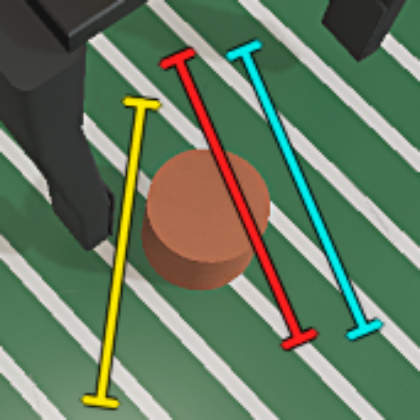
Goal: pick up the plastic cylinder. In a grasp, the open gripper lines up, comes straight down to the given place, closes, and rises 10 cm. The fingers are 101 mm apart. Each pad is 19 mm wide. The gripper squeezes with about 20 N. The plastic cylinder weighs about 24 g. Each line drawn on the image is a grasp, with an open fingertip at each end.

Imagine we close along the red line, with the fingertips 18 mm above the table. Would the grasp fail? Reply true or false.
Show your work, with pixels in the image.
Open fingertips: (177, 58) and (299, 339)
Way in: clear.
The fingers overlap it by 6 mm from their tips.
Width at the pads: 37 mm
Once gripped, the pads press on it about 5° from head-on.
Weight: about 24 g
Center of mass: (203, 221), 11 mm horizontally from the middle of where it's gripped
The pads can hold that.
Answer: false
